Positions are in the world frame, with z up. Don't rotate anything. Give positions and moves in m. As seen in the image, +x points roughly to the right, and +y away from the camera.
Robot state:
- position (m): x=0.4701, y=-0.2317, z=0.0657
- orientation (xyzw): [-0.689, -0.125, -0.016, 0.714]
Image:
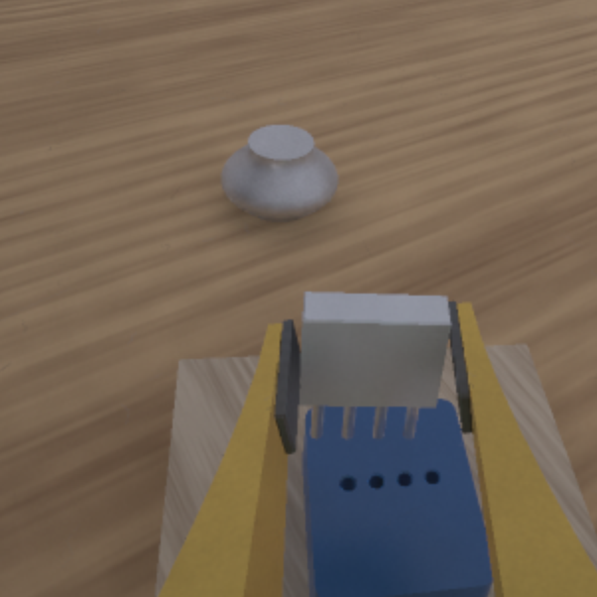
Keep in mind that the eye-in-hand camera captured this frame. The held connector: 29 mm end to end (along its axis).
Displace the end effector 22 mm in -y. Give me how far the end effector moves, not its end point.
x=0.0000, y=-0.0220, z=0.0000
